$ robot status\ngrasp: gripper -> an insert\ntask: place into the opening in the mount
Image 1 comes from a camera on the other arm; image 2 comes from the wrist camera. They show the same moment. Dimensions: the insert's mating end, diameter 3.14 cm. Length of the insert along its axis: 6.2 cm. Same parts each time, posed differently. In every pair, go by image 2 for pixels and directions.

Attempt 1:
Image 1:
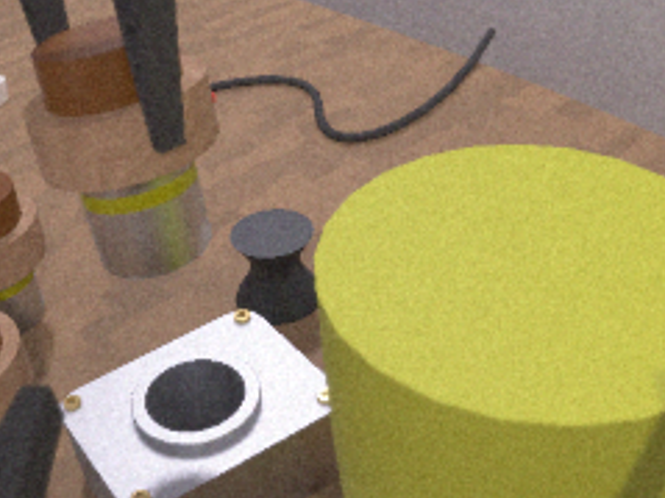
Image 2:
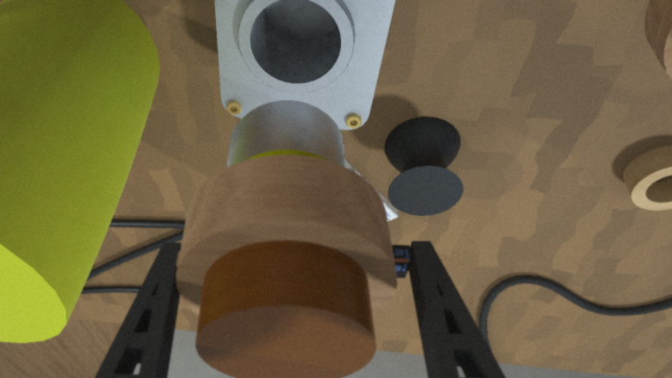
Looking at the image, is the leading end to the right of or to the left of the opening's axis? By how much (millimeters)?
4 mm right
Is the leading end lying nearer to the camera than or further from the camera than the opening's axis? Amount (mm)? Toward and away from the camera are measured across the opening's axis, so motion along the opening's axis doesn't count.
1 mm nearer
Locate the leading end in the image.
(286, 145)
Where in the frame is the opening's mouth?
(295, 43)
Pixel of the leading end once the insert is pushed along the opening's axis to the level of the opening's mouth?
(306, 44)

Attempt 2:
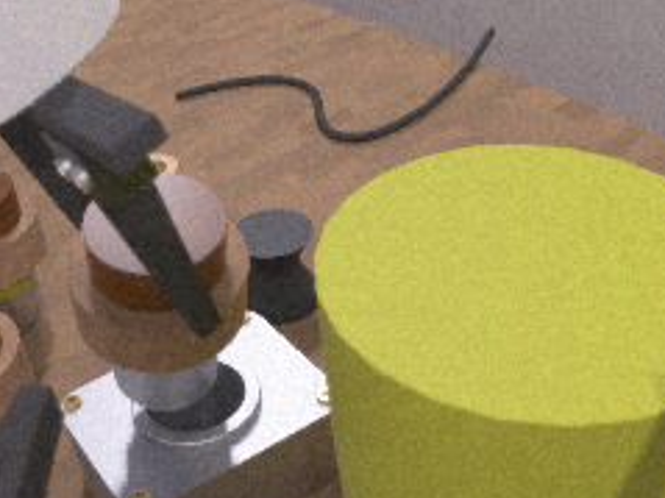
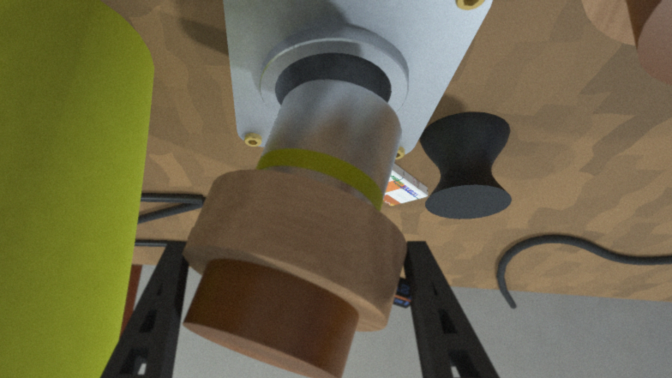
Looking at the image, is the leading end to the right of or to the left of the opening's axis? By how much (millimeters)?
3 mm right
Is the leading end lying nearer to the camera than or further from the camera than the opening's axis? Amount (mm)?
6 mm nearer
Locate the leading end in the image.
(341, 120)
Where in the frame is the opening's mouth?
(332, 93)
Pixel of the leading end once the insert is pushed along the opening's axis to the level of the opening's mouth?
(343, 79)

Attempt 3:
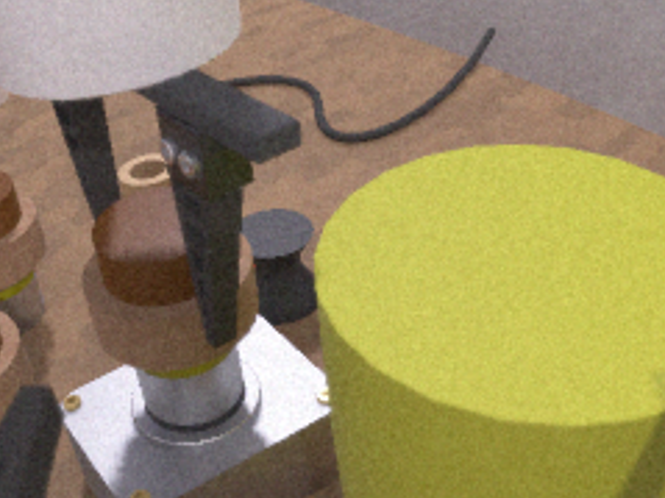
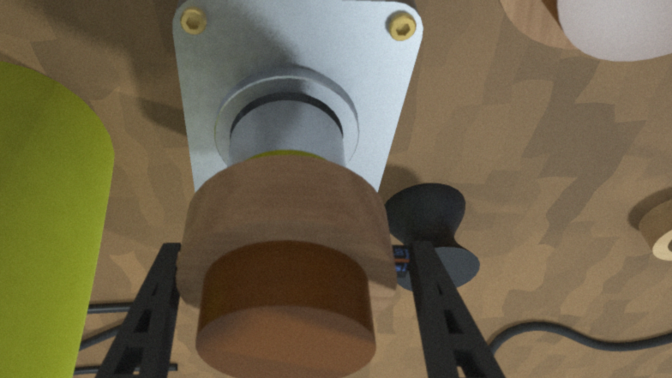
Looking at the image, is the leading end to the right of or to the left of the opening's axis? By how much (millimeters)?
0 mm
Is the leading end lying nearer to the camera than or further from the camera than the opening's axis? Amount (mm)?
0 mm
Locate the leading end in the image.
(286, 145)
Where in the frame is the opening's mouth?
(286, 140)
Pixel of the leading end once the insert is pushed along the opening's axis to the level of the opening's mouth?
(286, 140)

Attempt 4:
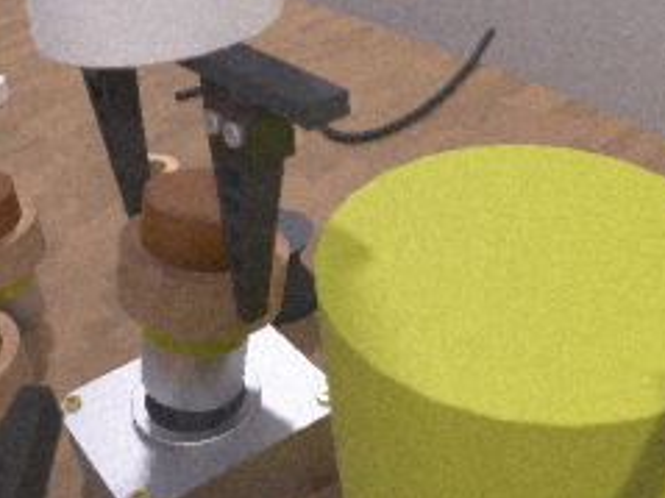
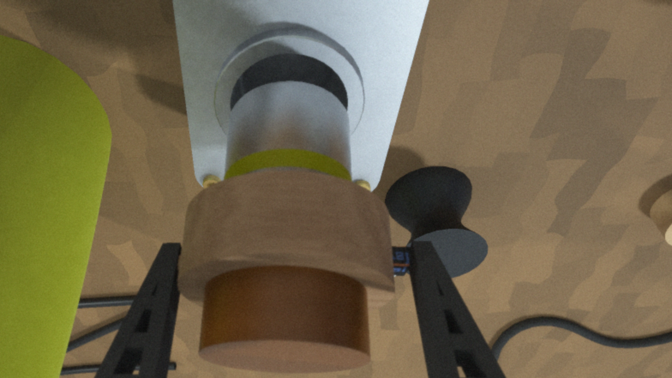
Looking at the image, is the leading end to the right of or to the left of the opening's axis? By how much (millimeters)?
0 mm
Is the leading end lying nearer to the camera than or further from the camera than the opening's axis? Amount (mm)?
0 mm
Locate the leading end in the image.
(288, 121)
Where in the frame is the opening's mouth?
(288, 108)
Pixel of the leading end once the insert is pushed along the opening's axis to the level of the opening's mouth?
(288, 108)

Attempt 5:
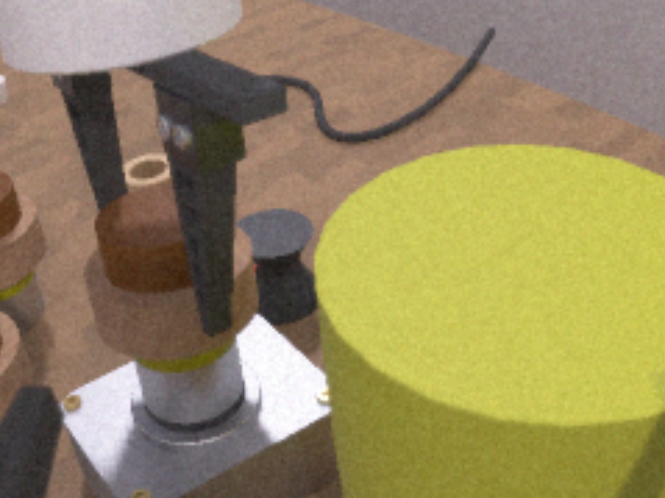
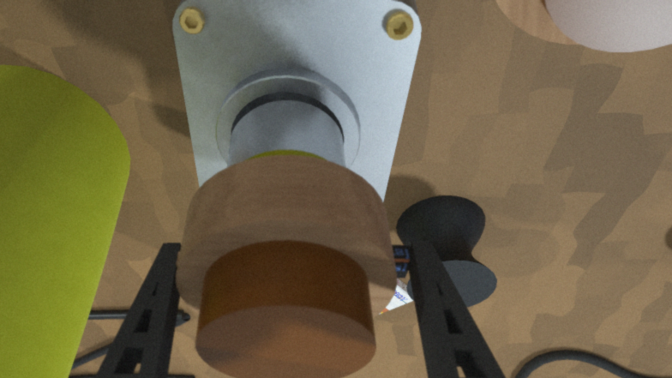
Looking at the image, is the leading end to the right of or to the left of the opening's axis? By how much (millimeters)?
0 mm
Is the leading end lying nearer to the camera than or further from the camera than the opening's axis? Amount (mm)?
0 mm
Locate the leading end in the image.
(286, 145)
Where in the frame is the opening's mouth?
(286, 141)
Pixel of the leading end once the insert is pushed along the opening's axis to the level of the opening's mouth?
(286, 141)
